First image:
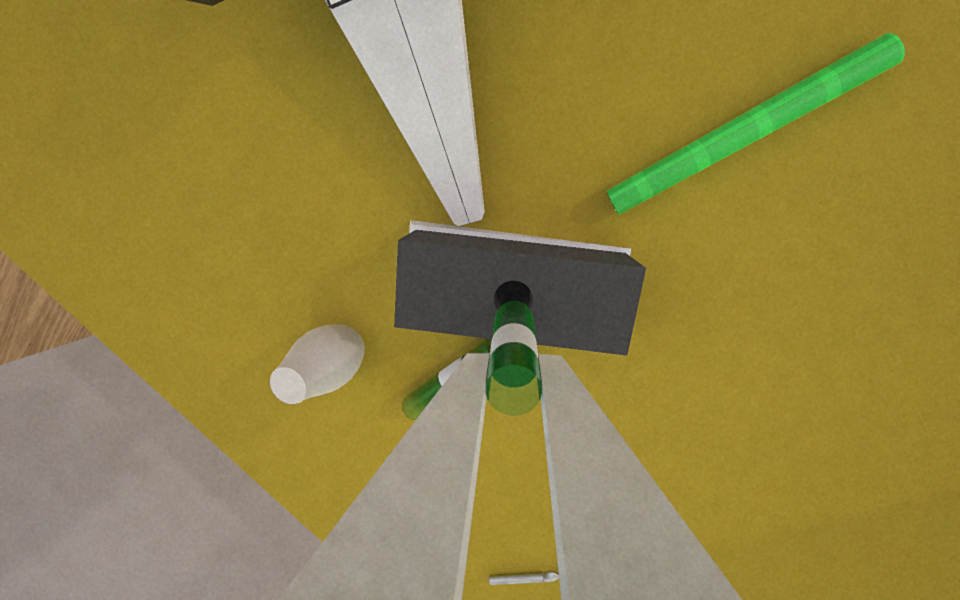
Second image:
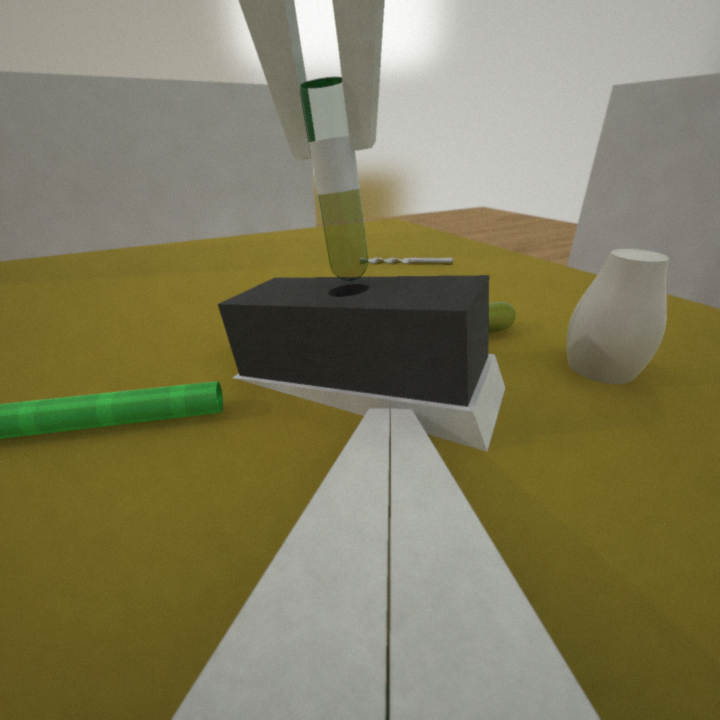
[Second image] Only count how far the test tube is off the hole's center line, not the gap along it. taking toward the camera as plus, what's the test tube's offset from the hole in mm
-4.3 mm
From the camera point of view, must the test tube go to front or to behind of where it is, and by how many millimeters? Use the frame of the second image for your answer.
To front, 4.3 mm
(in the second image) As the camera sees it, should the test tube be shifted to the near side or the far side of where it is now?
the near side
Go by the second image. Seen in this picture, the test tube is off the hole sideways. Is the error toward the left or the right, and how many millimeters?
Toward the right, 1.5 mm
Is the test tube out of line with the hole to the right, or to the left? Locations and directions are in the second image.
right
